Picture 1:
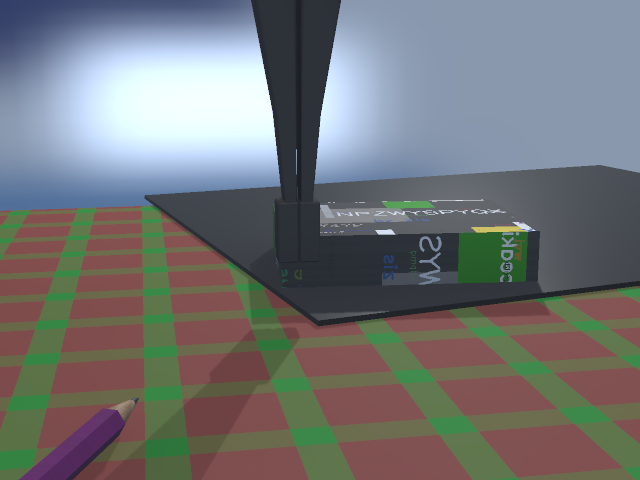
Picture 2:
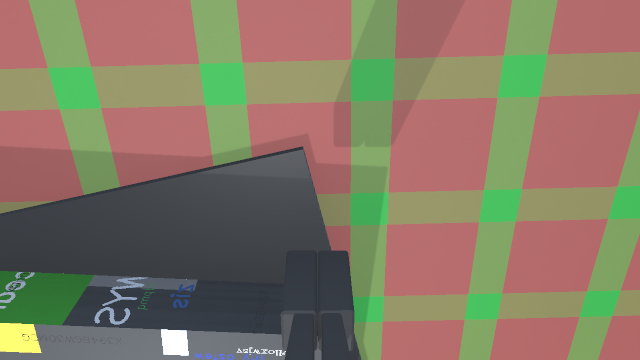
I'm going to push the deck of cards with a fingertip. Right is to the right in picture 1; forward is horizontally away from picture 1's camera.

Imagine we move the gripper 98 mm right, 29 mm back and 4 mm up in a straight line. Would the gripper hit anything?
No.
